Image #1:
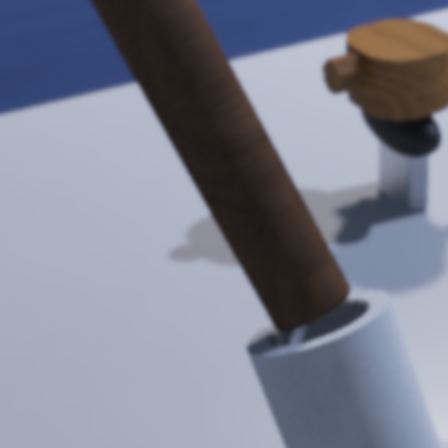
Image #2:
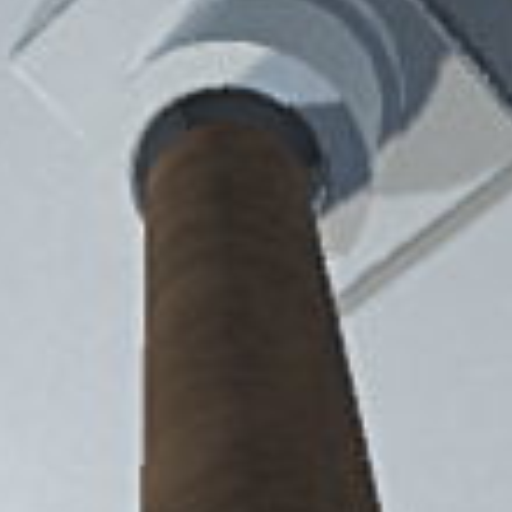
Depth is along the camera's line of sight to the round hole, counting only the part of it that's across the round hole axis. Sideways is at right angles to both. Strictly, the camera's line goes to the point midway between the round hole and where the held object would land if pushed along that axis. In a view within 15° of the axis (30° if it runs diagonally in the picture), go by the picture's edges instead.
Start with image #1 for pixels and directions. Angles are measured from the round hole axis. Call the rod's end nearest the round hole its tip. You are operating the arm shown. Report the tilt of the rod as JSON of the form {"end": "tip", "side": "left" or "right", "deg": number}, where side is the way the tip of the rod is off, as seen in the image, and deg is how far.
{"end": "tip", "side": "right", "deg": 8.7}
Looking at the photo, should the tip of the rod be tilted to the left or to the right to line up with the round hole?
To the left.
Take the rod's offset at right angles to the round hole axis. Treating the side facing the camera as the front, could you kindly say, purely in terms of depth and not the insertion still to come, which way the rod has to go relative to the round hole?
Toward the front
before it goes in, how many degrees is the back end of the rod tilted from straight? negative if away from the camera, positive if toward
-6.0°
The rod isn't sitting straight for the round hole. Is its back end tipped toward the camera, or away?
Away
